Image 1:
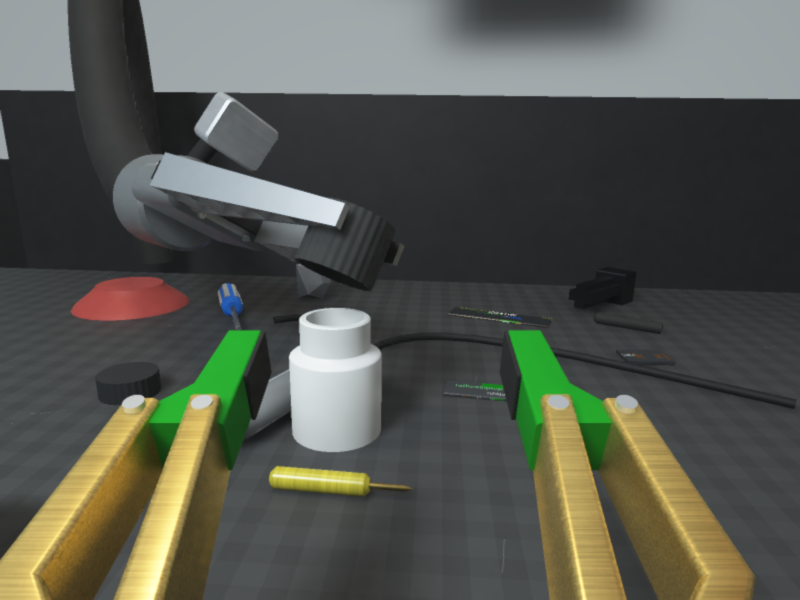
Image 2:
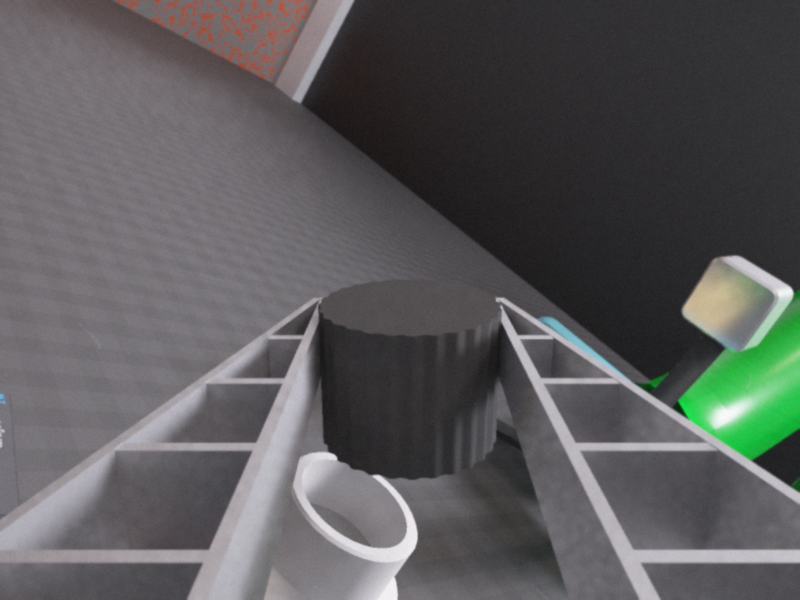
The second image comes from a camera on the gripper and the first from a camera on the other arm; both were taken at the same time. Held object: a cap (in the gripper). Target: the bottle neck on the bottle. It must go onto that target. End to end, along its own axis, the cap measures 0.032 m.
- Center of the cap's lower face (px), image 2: (409, 431)
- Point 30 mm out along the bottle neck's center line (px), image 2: (419, 405)

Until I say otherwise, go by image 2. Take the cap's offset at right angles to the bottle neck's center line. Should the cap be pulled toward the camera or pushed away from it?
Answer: pulled

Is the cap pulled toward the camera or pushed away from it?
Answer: pushed
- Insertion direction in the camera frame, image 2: [-0.51, 0.82, 0.26]

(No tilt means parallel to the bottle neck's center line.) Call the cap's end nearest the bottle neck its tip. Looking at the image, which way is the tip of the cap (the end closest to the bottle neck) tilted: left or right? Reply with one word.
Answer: right

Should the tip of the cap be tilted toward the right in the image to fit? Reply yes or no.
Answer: no
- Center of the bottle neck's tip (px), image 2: (355, 501)
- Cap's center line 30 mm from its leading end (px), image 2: (409, 311)
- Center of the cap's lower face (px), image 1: (333, 275)
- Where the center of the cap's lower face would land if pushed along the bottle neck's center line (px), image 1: (333, 318)
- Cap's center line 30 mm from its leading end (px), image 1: (356, 219)
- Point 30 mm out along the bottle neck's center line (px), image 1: (334, 258)
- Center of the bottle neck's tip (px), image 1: (335, 317)
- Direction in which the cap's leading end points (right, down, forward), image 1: [-0.37, 0.92, -0.12]
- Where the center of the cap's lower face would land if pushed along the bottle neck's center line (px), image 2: (362, 501)
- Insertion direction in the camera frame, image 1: [-0.02, 0.96, 0.27]
